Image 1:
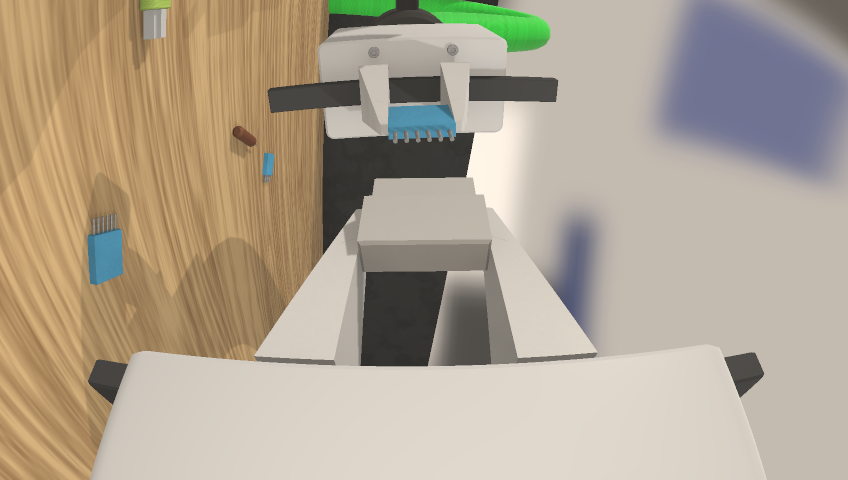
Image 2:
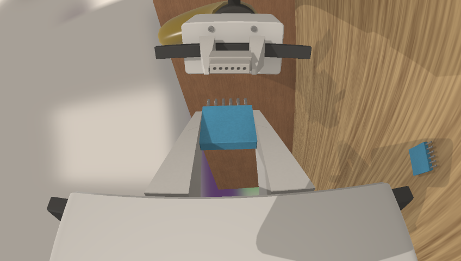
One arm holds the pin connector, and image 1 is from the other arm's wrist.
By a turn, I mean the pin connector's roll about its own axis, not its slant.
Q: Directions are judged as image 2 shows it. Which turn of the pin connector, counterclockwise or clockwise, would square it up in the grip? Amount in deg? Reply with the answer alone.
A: 0.0°
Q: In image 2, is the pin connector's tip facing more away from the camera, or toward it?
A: away
